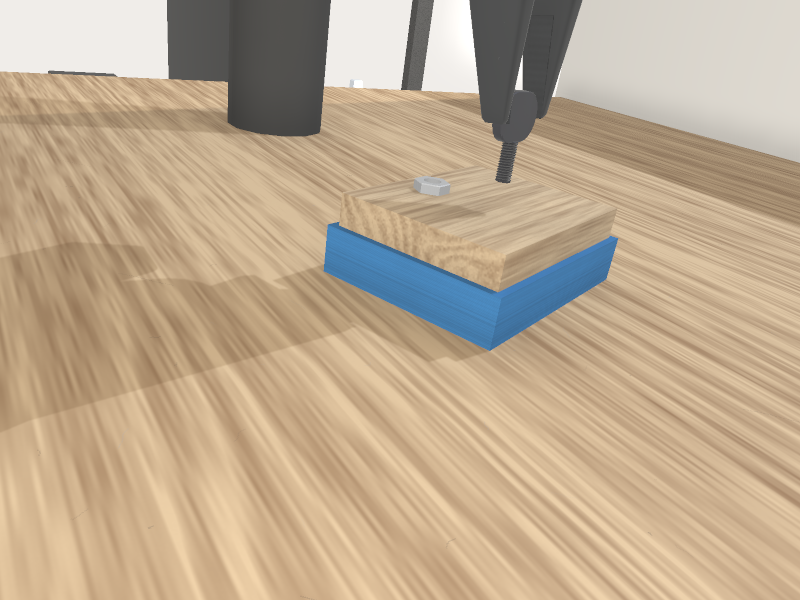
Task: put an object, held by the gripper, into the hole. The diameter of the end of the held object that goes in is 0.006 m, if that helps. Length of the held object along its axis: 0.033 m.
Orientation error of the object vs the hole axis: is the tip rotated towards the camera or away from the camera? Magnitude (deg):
2° towards

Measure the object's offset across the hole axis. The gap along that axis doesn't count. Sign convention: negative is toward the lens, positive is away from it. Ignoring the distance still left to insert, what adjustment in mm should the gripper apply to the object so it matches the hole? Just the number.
14
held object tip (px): (502, 181)
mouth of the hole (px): (432, 180)
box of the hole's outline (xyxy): [423, 178, 441, 183]
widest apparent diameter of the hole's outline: 18 px
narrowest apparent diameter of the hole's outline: 5 px
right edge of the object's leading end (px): (510, 182)
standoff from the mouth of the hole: 8 mm
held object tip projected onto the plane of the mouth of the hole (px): (498, 201)
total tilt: 2°
